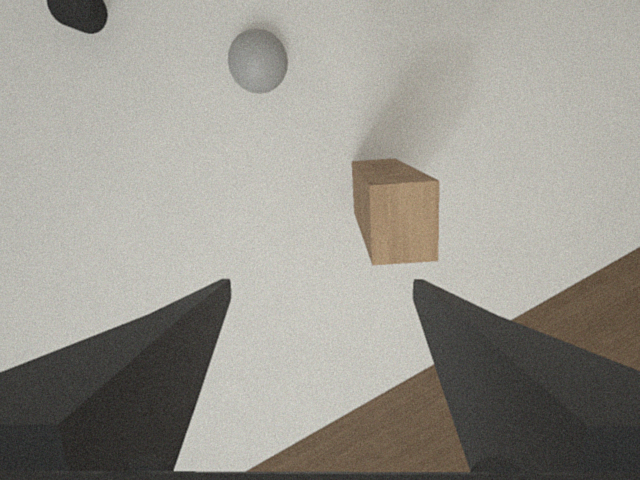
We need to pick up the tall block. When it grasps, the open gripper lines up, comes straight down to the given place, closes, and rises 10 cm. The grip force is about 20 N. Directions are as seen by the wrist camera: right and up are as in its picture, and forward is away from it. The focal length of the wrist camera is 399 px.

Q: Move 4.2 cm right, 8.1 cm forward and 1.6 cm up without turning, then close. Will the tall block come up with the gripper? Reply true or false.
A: true

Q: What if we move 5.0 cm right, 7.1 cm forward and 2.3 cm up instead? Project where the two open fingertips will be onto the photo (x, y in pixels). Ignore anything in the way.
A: [362, 225] and [479, 225]

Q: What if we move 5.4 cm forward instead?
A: [257, 272] and [384, 273]

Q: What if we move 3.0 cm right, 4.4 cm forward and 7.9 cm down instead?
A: [323, 459] and [459, 459]
